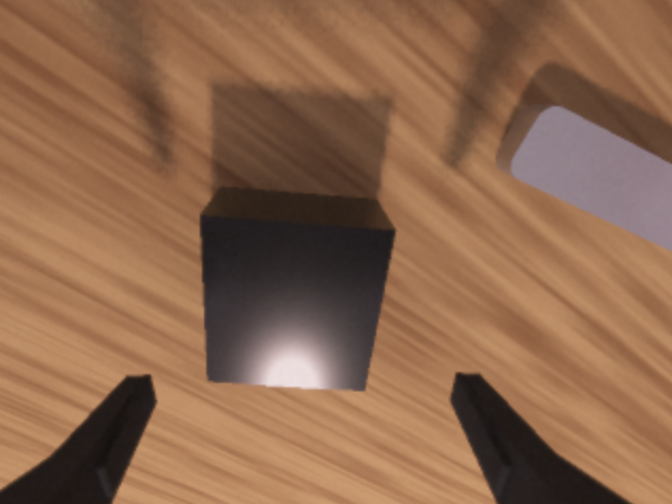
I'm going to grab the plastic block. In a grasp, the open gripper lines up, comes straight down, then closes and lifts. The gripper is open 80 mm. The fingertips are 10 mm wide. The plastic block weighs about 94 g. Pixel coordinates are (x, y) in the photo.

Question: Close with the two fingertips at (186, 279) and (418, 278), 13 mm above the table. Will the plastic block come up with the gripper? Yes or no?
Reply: Yes
